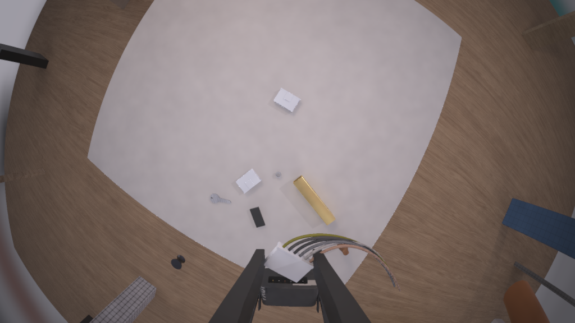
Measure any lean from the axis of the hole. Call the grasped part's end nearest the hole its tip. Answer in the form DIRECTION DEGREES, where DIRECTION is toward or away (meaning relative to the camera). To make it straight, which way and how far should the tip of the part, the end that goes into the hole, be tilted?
away 4
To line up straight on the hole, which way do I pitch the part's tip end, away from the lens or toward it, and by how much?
Away from the lens, 4°
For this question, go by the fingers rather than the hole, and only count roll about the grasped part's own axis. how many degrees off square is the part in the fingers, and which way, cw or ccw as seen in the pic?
5° cw
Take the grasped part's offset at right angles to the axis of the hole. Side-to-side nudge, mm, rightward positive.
7.1 mm
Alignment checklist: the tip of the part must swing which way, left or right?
right
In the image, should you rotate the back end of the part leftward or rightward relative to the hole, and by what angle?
Leftward, 34°
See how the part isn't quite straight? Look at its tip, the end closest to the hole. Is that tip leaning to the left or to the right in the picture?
Left
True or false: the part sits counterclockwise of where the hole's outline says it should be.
False.
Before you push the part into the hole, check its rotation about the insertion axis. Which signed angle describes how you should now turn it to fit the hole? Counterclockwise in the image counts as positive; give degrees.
+4°
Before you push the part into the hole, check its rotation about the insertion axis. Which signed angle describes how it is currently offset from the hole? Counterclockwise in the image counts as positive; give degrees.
-4°
